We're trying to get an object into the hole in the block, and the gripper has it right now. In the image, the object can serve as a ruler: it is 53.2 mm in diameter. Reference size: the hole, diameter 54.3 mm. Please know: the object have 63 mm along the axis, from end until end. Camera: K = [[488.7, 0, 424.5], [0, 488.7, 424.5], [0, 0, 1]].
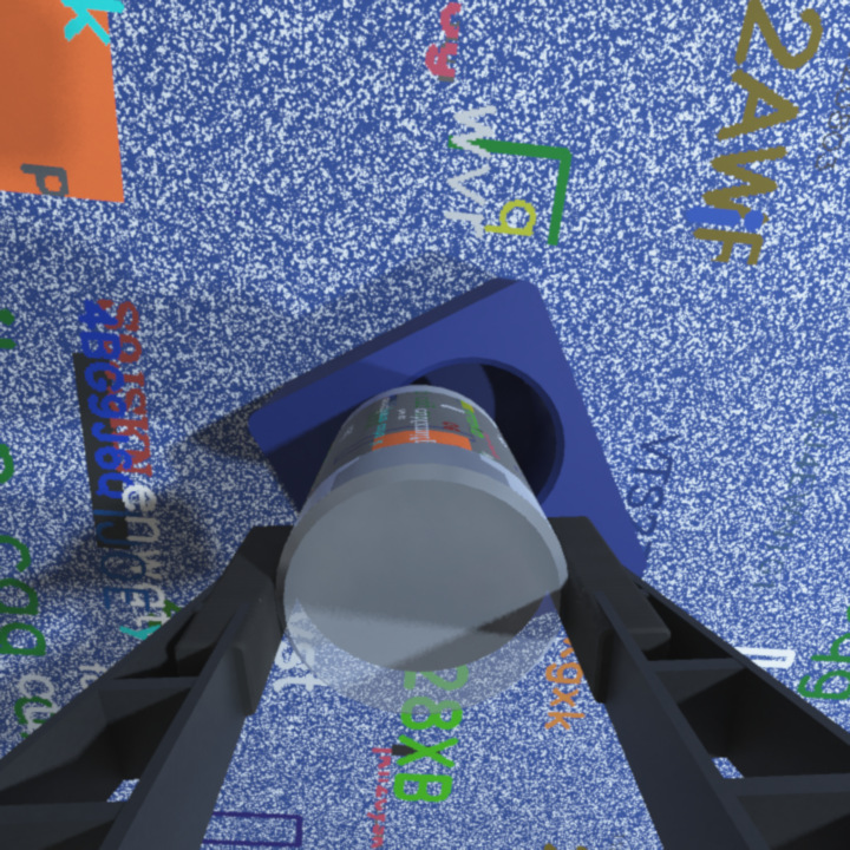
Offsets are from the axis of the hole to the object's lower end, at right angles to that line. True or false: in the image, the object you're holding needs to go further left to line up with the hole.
False
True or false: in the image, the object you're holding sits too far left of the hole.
True
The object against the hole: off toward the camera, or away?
away
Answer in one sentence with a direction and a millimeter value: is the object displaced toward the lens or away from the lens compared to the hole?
It is displaced 3 mm away from the lens.
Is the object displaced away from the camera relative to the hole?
Yes
